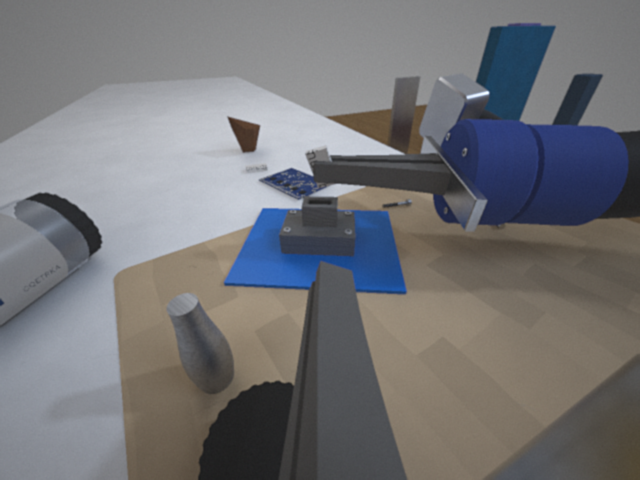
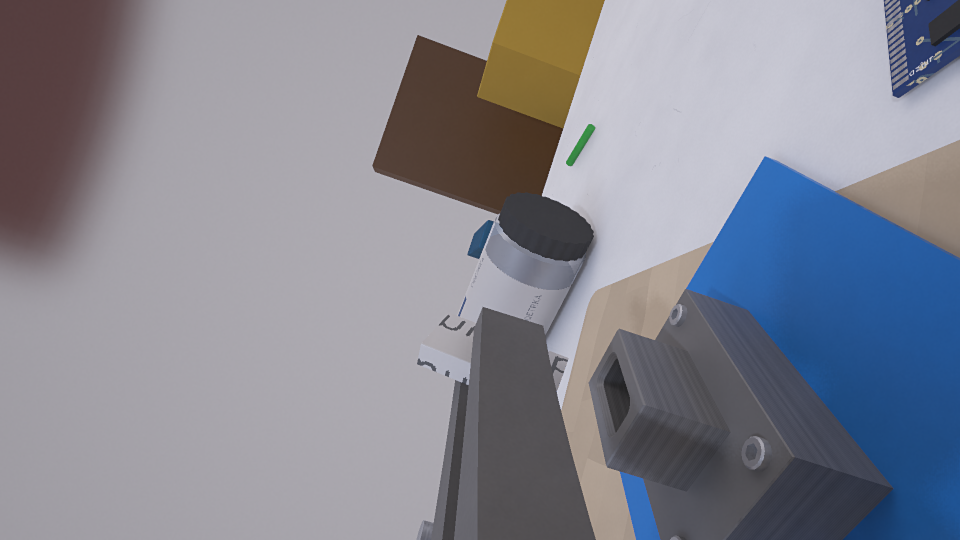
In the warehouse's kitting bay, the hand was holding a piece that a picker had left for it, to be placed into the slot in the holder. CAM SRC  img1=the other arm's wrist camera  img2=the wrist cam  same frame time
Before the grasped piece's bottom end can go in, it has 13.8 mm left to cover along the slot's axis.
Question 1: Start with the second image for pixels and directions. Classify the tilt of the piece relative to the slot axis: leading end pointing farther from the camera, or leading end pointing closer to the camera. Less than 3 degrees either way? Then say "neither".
Closer
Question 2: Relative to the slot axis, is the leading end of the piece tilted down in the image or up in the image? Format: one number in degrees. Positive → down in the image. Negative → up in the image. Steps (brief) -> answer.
Leading end at [558, 386]
20 mm back along its center line: [469, 351]
If it were straight, that would be at [466, 357]
The difference has a component of 6.4 px up in the image
At about 4.87 px/mm, that's 6.4 / 4.87 = 1.3 mm
Its rear end leans asin(1.3 / 20) = 4° that way, so its leading end points down in the image
Answer: 4
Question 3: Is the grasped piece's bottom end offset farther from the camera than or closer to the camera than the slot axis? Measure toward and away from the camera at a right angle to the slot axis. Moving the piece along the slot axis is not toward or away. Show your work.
The second image: leading end at [558, 386], slot at [611, 392]
The first image: leading end at [328, 184], slot at [320, 201]
Let g be the gap along the axis, d the offset away from the second image's camera, and s the offset downward in the second image
s ≈ 2.2 mm
In the second image it looks 10.4 mm out along the axis: 0.92 g + 0.39 d = 10.4
In the first image it looks 6.2 mm across the axis (right is positive): -0.88 d + 0.48 s = 6.2
Solving: g = 13.8 mm, d = -5.8 mm
Answer: Closer
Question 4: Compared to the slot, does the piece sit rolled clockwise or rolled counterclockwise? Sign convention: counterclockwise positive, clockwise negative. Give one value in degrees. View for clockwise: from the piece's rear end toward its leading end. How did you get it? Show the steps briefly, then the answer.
Across its leading end, its midline runs from [555, 396] to [562, 375]
Matched to the slot, that would run from [555, 396] to [562, 375]
So it's rolled about 0°
Answer: 0
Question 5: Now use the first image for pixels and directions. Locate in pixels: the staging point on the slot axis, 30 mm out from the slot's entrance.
[319, 163]
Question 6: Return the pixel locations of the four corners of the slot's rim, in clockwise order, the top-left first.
[309, 198], [331, 199], [331, 204], [307, 203]
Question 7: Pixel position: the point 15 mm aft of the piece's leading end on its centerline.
[321, 166]
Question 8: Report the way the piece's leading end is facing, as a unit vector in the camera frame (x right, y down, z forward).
[0.32, 0.71, 0.63]
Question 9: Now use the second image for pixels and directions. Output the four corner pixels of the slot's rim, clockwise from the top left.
[612, 354], [628, 406], [611, 435], [598, 380]
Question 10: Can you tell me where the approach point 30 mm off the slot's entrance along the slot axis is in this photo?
[483, 351]
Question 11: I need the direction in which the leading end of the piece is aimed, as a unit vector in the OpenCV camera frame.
[0.92, 0.33, -0.22]
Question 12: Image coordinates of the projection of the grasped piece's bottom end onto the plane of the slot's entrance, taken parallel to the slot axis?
[620, 405]
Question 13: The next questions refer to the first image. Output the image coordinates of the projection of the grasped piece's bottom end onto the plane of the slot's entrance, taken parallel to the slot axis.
[328, 200]
